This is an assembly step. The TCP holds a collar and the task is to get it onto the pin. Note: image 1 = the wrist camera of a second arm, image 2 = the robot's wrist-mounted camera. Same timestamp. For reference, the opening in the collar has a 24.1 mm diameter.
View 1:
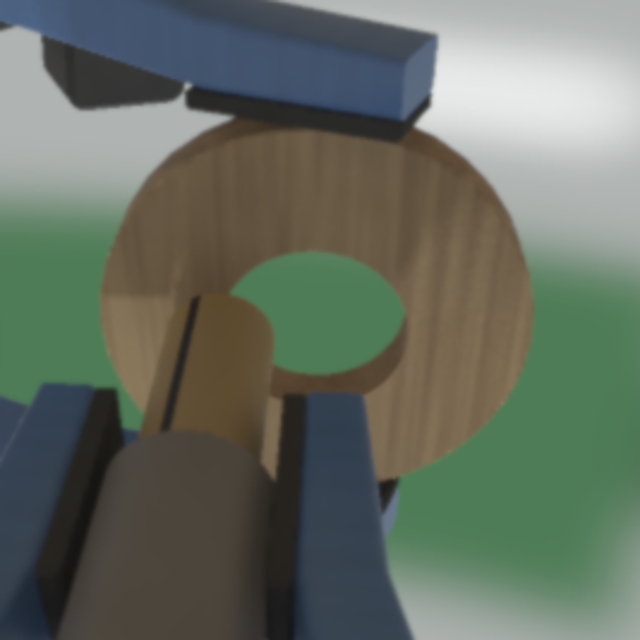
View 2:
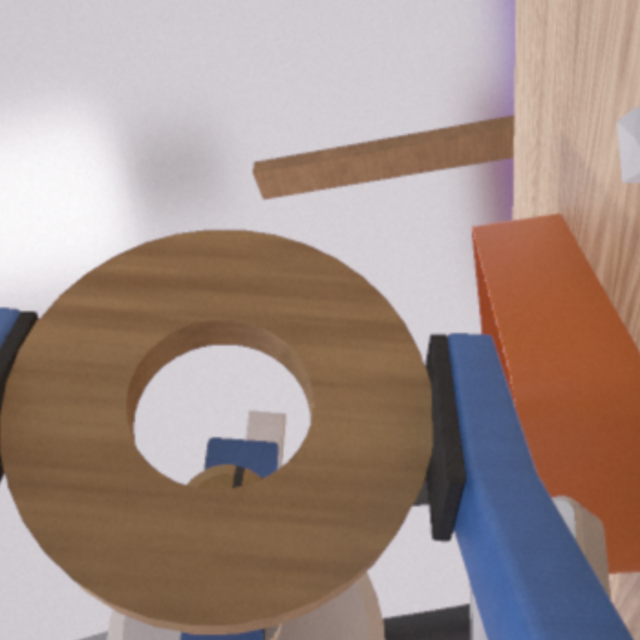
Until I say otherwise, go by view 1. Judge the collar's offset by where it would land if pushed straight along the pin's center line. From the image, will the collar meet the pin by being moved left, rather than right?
Yes
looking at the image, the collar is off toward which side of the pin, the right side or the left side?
the right side
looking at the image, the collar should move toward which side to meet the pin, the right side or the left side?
the left side
